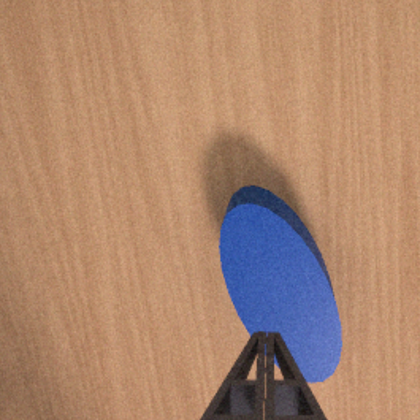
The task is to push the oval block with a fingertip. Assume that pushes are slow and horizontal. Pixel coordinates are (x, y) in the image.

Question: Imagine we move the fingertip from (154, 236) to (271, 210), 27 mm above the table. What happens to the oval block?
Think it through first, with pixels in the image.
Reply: In the image, it goes mostly right.
The center of mass is at (282, 283). Projected to the push's height, it's at (282, 288).
The push's line passes above the center of mass.
Pushing right, above the center of mass, turns it clockwise.
Answer: It slides, and turns clockwise by about 25° (seen from above).
